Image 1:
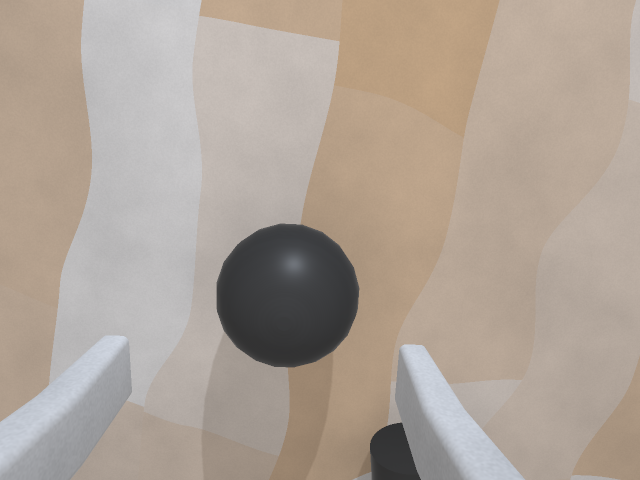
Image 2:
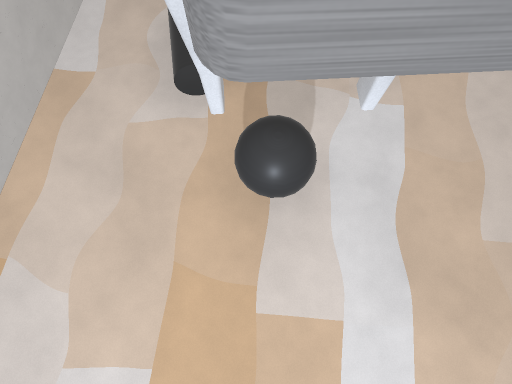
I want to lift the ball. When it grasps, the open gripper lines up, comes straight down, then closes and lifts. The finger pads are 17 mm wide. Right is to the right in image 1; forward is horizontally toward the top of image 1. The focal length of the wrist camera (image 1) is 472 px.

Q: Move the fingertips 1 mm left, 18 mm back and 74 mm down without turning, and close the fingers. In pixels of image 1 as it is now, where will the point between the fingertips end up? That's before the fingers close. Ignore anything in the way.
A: [280, 319]

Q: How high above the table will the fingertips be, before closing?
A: 37 mm

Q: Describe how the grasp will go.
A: It's held firmly, and lifts cleanly.

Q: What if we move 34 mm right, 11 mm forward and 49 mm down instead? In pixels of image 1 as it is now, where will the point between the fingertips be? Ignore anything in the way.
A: [372, 270]

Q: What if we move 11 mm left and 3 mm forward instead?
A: [222, 361]

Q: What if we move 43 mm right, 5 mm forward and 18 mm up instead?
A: [452, 389]

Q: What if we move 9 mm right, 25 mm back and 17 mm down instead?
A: [302, 415]

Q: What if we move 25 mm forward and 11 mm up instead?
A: [256, 293]

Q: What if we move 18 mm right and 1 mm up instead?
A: [332, 372]

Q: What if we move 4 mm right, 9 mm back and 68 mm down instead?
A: [291, 304]
